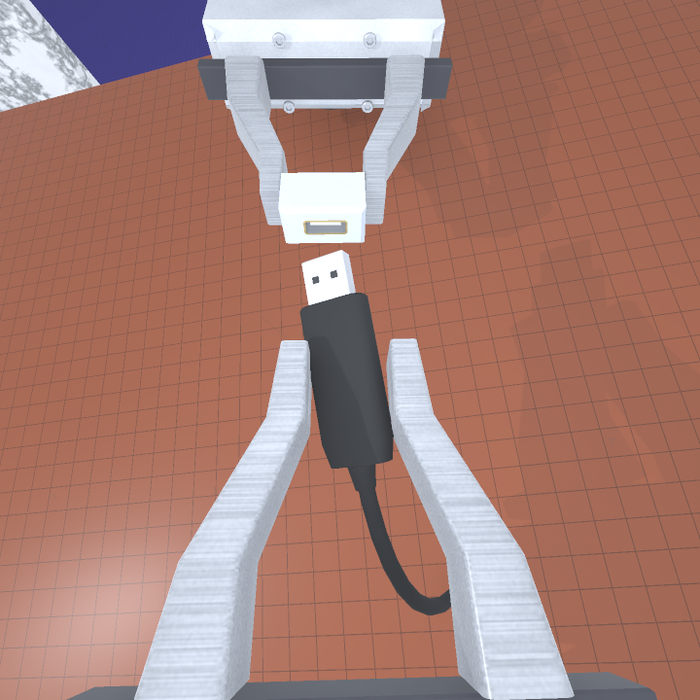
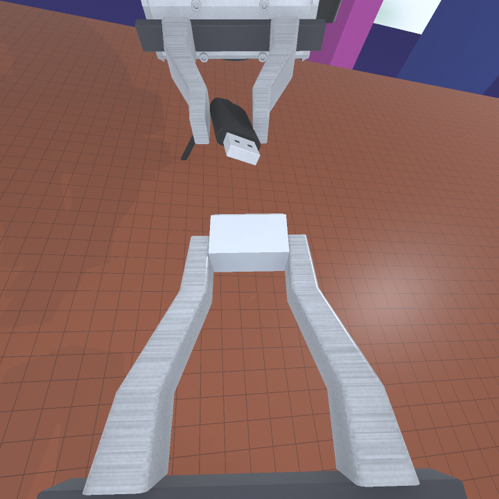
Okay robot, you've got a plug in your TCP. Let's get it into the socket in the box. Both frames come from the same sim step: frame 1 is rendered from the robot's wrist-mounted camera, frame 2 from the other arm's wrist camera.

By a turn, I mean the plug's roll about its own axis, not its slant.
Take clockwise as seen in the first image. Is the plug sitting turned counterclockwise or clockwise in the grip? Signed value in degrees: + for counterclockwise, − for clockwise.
+24
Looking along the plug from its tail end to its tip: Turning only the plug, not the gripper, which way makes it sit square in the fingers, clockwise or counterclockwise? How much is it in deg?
clockwise, 24°
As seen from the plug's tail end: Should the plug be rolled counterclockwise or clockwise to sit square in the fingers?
clockwise
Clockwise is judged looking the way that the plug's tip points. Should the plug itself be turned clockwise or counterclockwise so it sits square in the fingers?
clockwise
